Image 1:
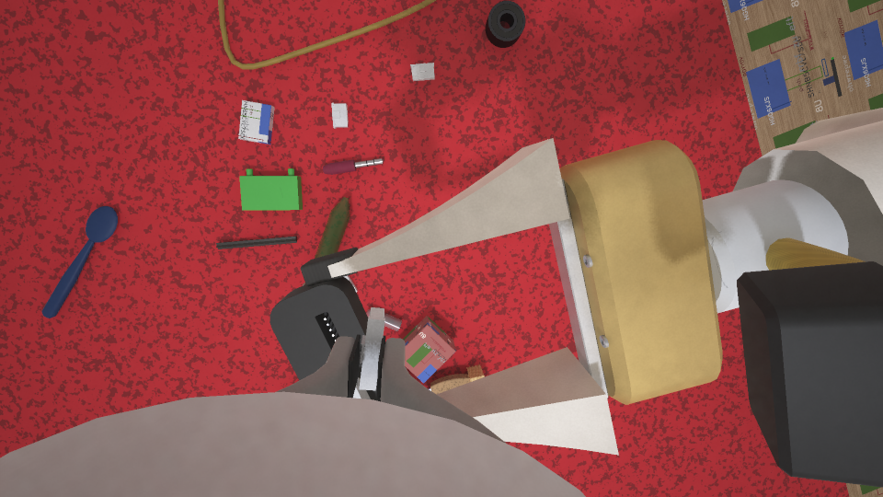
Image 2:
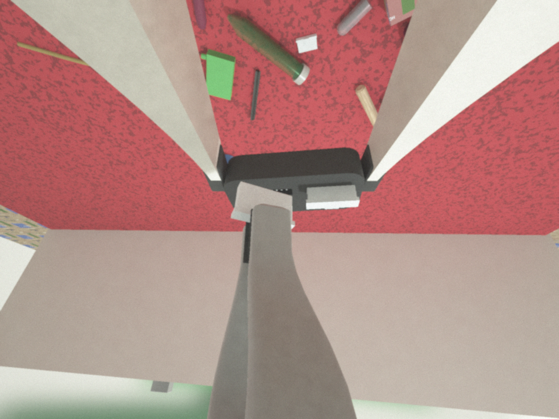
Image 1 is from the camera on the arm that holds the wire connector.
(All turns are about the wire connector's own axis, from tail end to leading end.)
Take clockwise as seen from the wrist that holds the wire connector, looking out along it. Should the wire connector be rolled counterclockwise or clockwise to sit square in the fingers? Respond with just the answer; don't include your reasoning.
Counterclockwise
